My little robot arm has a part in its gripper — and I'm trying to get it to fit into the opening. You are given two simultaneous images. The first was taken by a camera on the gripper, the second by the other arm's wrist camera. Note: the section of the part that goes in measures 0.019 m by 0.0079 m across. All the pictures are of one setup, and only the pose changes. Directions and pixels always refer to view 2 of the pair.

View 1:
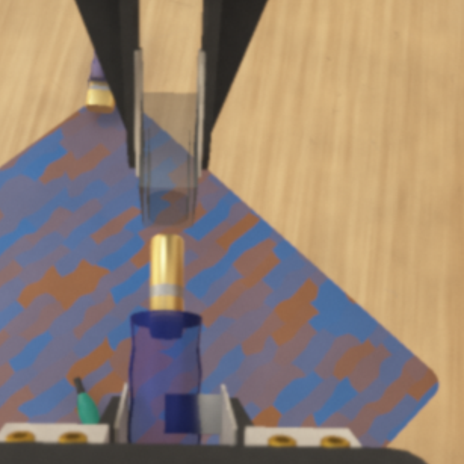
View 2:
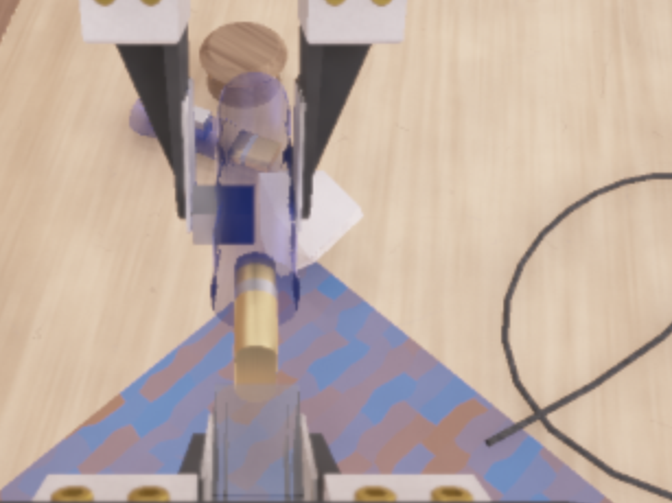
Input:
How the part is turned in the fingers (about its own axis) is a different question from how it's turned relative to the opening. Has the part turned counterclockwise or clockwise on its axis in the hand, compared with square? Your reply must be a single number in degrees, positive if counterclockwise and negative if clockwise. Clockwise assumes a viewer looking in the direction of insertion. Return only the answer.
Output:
0.0

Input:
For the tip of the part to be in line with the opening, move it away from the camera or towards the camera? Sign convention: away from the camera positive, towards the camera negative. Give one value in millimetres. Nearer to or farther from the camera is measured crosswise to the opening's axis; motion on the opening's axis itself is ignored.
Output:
0.0

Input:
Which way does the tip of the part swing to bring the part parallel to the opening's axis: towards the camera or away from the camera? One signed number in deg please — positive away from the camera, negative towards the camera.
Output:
0.0

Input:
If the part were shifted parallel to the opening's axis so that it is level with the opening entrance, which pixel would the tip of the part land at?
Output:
(256, 422)

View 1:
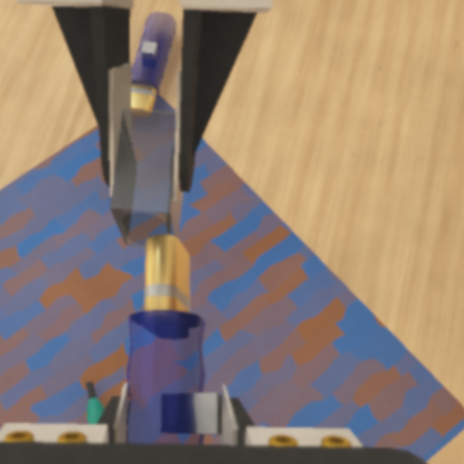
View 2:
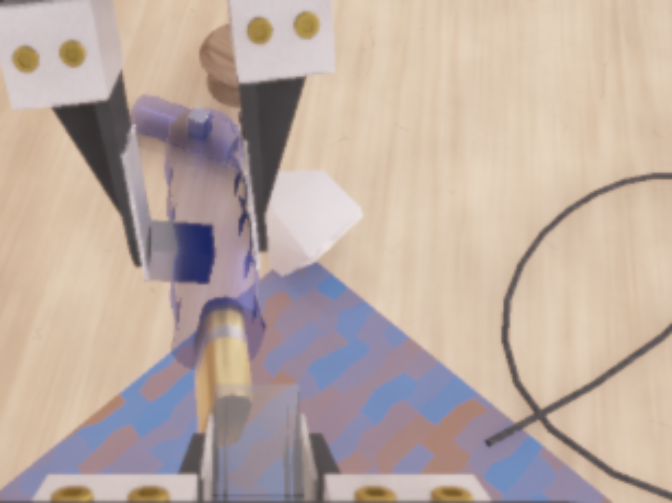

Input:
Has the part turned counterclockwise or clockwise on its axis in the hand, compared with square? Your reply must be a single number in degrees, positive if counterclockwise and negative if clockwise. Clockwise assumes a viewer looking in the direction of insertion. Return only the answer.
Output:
15.7

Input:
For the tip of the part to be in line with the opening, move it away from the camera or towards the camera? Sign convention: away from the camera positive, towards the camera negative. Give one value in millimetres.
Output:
-4.0

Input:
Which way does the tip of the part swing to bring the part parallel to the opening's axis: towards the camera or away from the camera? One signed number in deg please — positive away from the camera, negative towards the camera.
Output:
0.0

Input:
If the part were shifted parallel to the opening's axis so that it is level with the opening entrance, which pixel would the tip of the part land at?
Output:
(225, 434)

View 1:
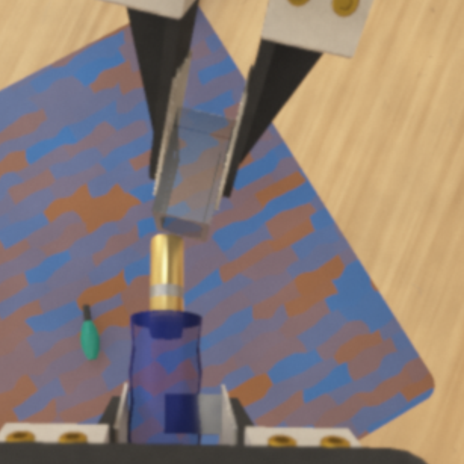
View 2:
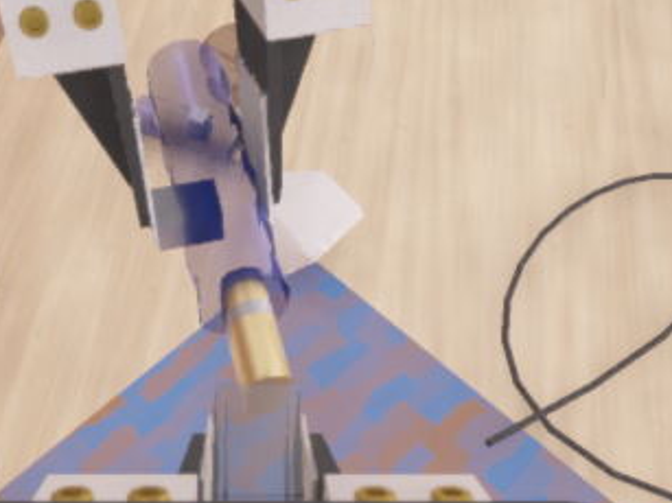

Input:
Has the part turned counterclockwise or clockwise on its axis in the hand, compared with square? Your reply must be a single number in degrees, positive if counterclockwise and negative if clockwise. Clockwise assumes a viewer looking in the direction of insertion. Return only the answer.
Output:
0.0

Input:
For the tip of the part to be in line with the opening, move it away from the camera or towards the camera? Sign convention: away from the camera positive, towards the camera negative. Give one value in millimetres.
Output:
-0.2

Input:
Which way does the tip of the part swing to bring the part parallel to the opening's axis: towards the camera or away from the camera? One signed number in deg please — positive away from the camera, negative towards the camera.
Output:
-11.8

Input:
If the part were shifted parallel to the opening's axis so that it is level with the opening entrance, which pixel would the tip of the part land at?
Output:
(268, 423)

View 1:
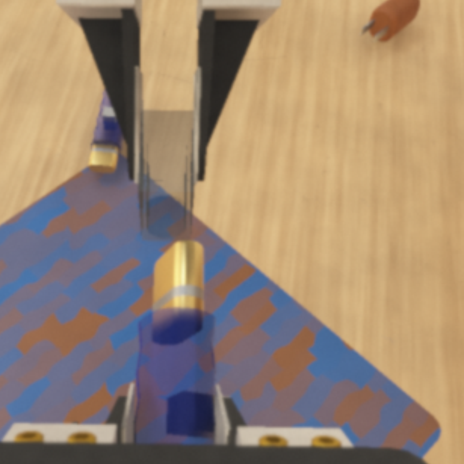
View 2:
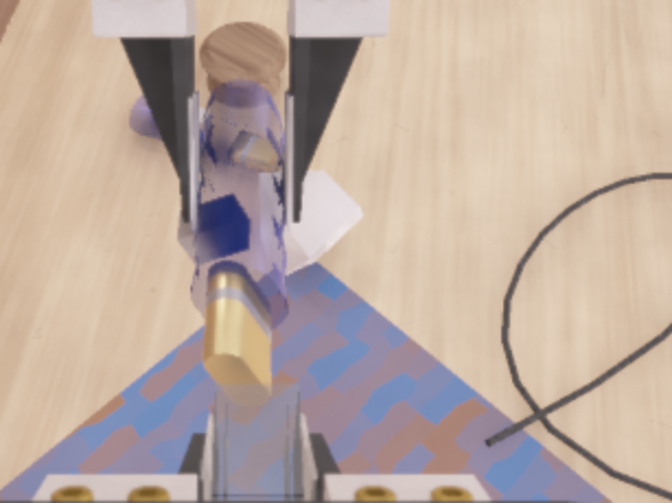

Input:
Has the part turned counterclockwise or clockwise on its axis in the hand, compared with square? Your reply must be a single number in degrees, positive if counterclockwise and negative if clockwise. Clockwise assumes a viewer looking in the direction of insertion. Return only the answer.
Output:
-24.6

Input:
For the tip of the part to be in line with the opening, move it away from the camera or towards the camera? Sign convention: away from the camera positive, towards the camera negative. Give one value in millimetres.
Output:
-1.8

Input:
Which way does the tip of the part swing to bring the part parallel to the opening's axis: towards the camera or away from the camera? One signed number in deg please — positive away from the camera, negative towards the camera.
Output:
-0.1

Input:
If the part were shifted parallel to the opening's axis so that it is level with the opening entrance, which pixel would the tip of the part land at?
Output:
(237, 428)
